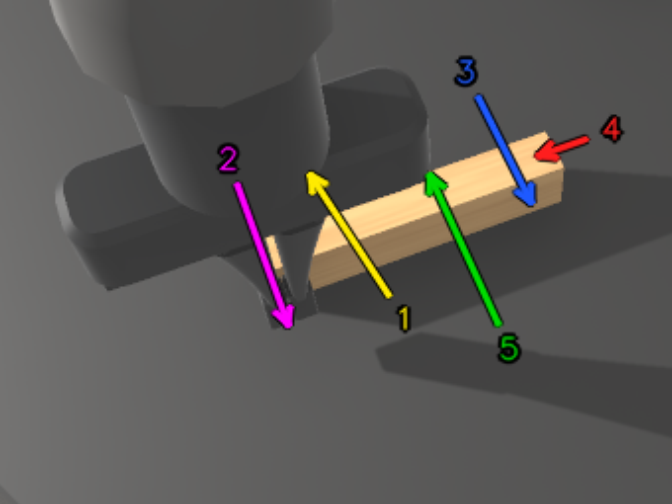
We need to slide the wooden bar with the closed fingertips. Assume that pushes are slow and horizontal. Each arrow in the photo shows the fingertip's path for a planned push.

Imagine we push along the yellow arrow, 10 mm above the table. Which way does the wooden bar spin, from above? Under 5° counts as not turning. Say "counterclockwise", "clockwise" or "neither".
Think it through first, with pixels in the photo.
The push goes from [388, 295] to [310, 174].
In the photo, it goes mostly up.
The center of mass is at [410, 217].
The push's line passes left of the center of mass.
Pushing up, left of the center of mass, turns it clockwise.
Answer: clockwise
